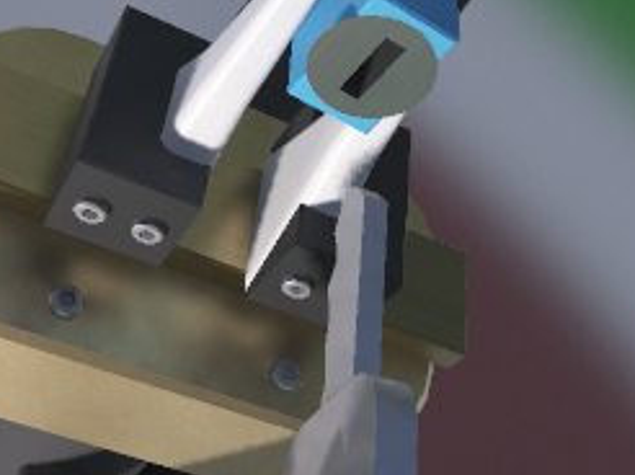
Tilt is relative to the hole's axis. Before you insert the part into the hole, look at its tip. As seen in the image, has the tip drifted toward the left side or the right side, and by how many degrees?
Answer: The right side, 2.4 degrees
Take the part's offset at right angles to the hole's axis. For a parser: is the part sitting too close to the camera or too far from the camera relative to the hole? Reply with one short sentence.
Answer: It is too far from the camera.
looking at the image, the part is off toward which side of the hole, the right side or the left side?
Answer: the left side
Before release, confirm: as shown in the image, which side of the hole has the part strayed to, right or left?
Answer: Left
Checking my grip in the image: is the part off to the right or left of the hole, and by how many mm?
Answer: Left, 1.1 mm
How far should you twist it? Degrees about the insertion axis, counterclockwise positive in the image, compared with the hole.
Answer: -12.0
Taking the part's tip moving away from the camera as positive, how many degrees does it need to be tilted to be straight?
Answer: 8.7°
